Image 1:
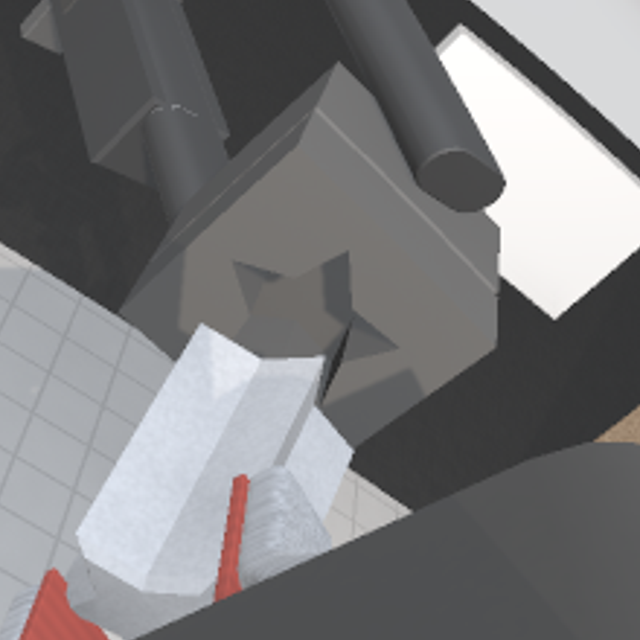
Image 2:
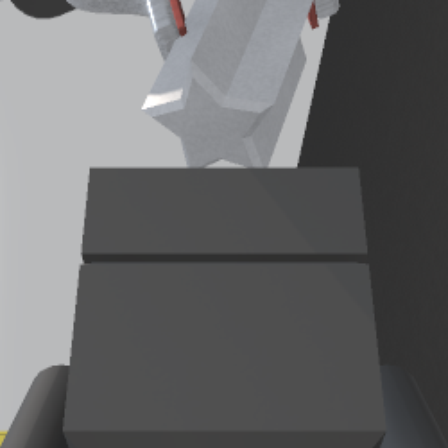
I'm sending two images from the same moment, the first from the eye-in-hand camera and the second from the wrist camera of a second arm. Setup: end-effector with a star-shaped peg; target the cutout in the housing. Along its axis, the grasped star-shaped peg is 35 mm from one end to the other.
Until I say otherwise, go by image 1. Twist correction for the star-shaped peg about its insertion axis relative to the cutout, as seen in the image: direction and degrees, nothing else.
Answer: counterclockwise 15°
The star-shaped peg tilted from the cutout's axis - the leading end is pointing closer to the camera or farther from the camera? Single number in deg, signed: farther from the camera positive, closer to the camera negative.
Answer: -15
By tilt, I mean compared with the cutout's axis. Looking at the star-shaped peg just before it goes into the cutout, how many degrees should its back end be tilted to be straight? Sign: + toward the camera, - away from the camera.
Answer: +15°
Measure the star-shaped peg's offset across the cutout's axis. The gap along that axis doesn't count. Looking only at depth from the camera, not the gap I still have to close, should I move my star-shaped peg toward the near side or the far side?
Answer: Toward the far side.
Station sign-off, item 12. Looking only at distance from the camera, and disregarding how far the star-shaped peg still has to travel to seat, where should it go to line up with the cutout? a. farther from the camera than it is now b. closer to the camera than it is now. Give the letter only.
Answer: a
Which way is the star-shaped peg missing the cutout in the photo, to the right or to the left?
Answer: It's missing it to the left.
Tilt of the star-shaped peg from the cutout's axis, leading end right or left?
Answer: Right
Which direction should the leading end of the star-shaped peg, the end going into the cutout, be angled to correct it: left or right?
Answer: left
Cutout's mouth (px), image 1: (303, 326)
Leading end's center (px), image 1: (263, 394)
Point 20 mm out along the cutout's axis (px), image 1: (278, 402)
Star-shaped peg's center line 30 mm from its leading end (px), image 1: (164, 586)
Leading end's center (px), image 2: (209, 130)
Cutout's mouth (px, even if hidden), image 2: (223, 259)
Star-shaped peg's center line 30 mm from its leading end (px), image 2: (254, 24)
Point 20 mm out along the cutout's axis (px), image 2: (223, 167)
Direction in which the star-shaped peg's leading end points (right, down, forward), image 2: [-0.27, 0.84, -0.47]
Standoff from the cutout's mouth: 25 mm
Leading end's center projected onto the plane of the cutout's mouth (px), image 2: (208, 244)
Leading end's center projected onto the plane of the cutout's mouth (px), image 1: (297, 300)
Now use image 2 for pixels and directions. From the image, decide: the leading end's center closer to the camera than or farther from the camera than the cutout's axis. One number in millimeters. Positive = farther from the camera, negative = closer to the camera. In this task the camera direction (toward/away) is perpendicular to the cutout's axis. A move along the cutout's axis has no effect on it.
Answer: -3
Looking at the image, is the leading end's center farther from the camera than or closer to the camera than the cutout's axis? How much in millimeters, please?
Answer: Closer, 3 mm
